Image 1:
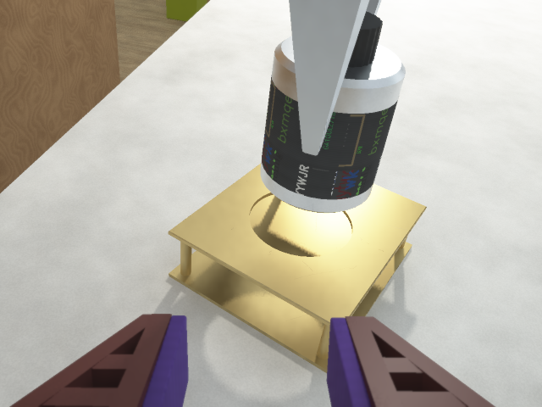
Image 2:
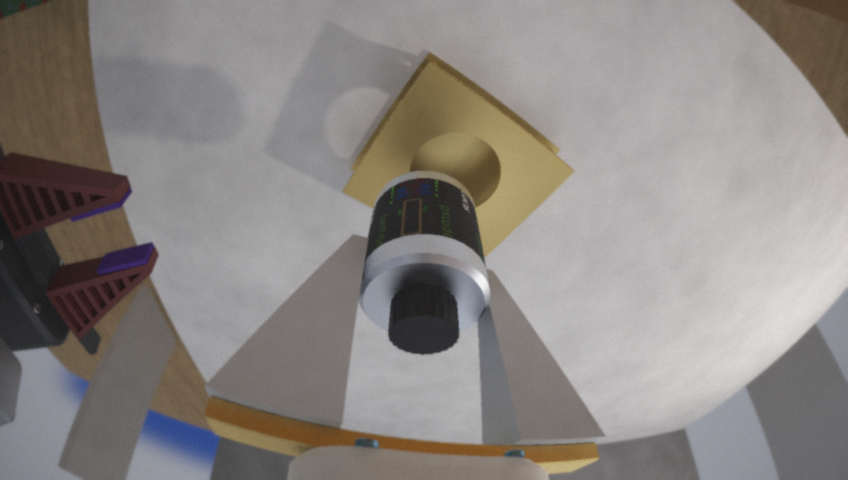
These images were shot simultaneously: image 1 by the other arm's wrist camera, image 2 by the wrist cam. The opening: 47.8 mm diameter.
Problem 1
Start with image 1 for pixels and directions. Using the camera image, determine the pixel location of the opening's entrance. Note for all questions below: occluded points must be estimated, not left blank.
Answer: (301, 220)
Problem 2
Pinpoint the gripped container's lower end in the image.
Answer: (315, 180)
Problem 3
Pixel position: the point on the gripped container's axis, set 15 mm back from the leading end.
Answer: (321, 148)
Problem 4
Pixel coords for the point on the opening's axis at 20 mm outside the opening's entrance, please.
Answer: (307, 185)
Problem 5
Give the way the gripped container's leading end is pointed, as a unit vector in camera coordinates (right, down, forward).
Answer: [-0.10, 0.79, 0.61]
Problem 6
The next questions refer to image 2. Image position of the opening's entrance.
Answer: (455, 175)
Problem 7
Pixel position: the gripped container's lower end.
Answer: (424, 212)
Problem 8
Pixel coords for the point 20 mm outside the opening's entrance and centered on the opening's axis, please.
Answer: (458, 196)
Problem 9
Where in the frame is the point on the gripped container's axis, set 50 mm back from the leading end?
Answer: (423, 302)
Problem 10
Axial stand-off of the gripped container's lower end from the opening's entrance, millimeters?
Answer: 33.6 mm
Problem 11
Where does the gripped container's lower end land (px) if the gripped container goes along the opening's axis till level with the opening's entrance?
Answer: (424, 173)
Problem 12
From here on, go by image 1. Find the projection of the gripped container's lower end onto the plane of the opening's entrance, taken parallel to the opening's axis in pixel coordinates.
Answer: (302, 244)
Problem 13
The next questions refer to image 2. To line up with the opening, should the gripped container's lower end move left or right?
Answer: right
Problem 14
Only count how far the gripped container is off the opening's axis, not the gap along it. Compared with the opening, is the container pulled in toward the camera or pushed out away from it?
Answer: Pulled in
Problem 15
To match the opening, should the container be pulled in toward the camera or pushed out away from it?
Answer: Pushed out
